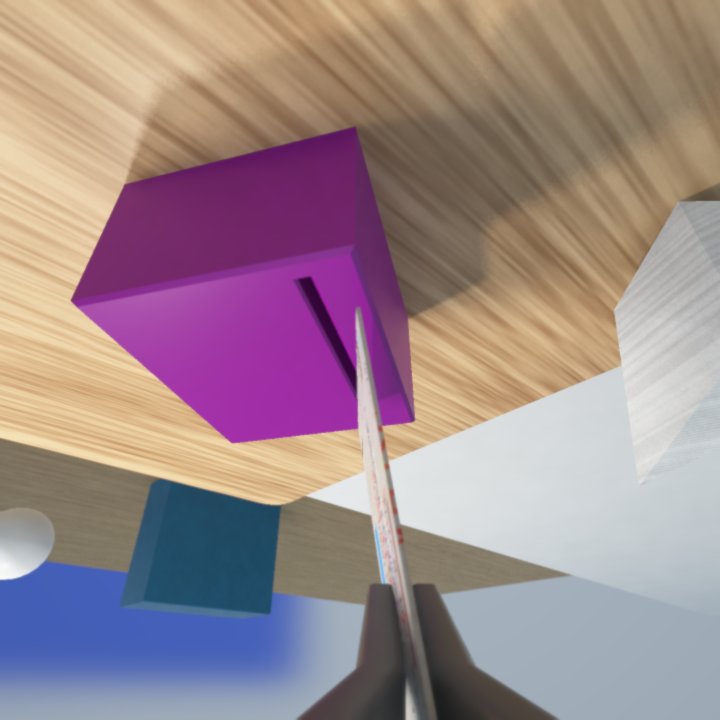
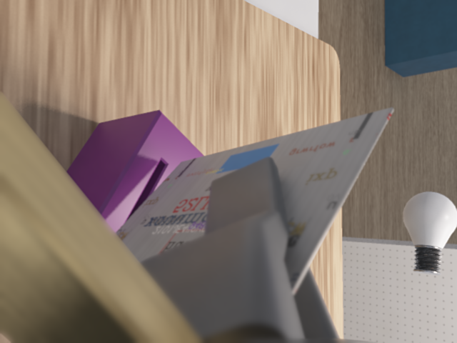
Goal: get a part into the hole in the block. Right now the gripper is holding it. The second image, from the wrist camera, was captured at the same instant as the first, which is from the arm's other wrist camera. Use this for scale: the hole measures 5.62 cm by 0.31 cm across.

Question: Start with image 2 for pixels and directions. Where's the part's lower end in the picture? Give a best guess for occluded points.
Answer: (136, 212)

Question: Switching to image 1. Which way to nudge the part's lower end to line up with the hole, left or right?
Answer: Left

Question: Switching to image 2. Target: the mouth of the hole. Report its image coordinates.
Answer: (129, 224)

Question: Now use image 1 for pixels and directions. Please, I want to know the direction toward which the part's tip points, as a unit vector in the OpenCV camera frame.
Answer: [-0.14, -0.80, 0.58]

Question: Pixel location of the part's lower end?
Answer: (358, 378)

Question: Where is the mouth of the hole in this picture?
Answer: (341, 354)

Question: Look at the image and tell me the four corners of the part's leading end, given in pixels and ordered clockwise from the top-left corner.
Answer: (355, 311), (359, 310), (361, 426), (358, 426)

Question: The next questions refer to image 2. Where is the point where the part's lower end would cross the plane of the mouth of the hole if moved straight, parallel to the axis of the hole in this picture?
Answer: (125, 211)

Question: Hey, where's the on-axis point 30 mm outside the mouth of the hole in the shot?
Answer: (185, 228)

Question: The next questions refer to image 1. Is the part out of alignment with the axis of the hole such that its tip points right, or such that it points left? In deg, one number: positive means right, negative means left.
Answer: -8

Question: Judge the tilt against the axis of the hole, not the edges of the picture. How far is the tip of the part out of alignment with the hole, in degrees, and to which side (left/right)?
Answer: 8 degrees, left

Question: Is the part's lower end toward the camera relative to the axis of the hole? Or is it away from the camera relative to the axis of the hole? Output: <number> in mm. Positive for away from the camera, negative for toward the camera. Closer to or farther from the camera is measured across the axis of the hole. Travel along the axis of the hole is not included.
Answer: 2

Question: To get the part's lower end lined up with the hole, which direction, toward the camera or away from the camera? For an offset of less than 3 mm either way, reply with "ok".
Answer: ok

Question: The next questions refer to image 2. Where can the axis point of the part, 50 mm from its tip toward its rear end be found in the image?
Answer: (231, 200)

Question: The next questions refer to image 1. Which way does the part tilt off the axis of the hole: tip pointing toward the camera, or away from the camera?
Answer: Away

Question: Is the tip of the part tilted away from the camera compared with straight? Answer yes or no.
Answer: yes

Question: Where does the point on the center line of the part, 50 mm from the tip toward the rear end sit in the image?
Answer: (393, 589)

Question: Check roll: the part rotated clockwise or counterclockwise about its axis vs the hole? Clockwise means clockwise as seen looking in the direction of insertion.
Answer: Clockwise

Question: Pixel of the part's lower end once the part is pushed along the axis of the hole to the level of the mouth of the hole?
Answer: (359, 358)
